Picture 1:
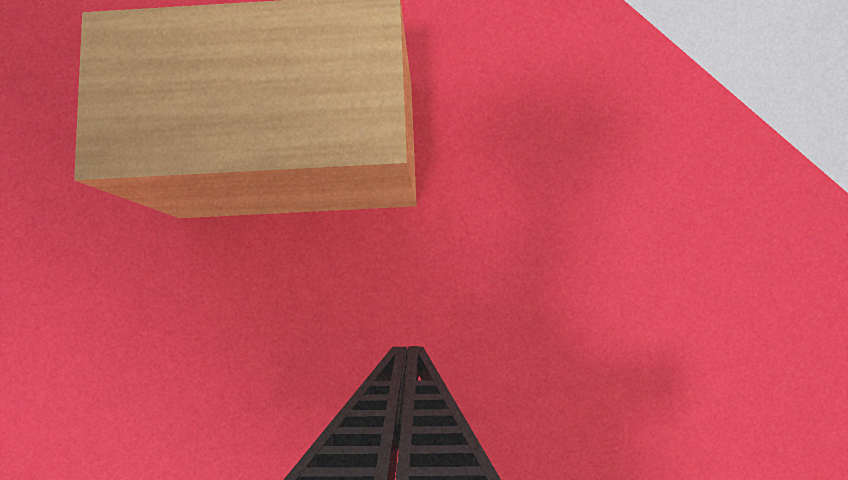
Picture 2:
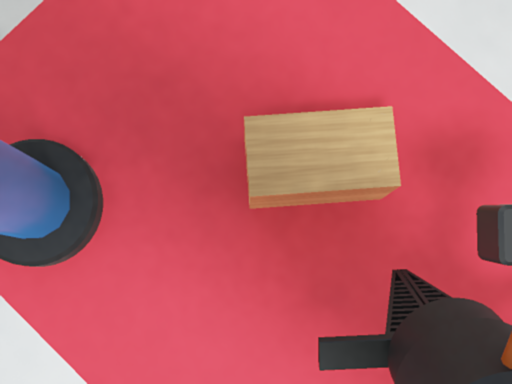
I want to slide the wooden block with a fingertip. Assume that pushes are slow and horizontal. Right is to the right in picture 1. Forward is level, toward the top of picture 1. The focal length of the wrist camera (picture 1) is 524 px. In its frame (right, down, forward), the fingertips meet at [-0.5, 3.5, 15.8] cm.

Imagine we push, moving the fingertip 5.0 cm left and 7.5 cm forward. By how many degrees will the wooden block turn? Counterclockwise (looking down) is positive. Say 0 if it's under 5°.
0
